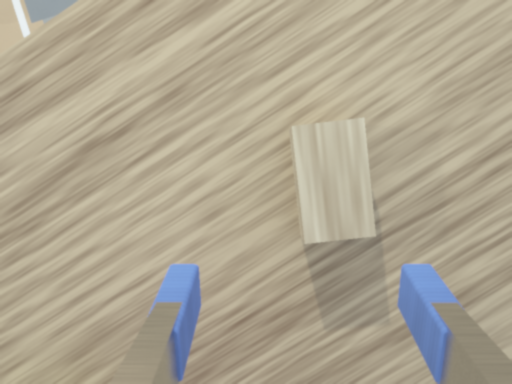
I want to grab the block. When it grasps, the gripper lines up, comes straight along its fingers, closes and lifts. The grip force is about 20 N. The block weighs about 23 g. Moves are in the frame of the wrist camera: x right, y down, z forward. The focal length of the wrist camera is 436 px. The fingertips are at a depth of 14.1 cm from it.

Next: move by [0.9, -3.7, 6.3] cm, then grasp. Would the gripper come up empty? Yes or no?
No

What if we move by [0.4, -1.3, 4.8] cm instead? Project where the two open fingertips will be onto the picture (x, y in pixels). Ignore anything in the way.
[222, 232] and [371, 231]

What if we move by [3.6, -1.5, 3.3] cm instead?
[300, 230] and [462, 230]

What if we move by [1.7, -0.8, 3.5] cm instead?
[252, 247] and [411, 247]

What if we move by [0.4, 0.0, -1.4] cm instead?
[207, 296] and [428, 296]

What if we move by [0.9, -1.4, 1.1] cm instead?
[231, 239] and [415, 239]

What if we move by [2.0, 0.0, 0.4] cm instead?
[260, 283] and [455, 283]

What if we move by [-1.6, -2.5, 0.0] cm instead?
[152, 210] and [350, 209]

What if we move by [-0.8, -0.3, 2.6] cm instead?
[188, 262] and [356, 262]
